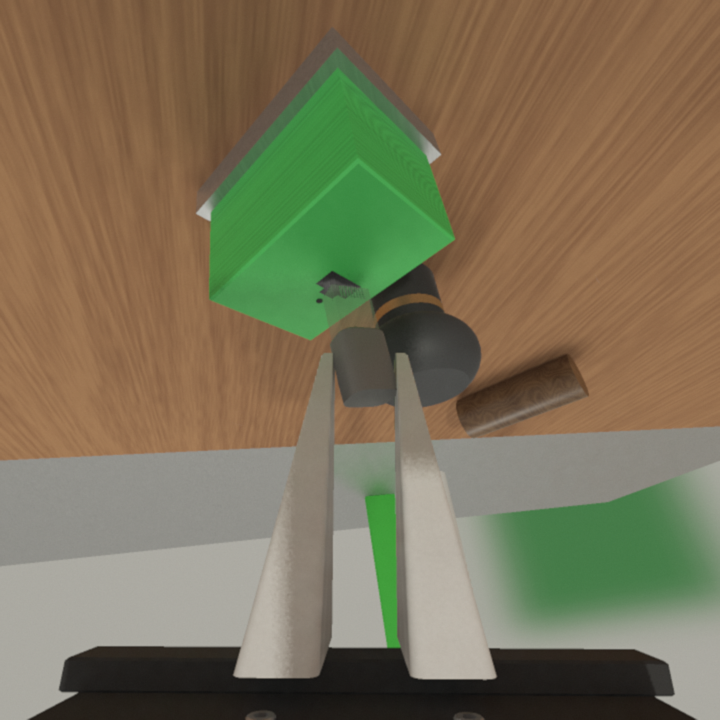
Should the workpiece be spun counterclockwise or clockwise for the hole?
Clockwise

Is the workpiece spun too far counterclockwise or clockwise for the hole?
Counterclockwise

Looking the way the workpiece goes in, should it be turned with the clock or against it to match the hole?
With it

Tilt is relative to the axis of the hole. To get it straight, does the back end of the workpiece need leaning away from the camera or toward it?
Toward the camera

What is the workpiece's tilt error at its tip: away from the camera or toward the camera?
The tip is off by 4° toward the camera.

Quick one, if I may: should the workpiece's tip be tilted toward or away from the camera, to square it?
Away

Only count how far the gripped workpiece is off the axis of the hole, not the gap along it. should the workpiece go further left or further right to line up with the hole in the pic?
further left

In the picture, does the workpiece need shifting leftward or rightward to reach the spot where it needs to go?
It needs shifting leftward.

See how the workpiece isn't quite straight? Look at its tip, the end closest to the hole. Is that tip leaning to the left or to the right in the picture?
Left

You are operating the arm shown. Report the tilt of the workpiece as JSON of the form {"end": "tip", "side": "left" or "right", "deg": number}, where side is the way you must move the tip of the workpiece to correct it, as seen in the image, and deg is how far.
{"end": "tip", "side": "right", "deg": 4}
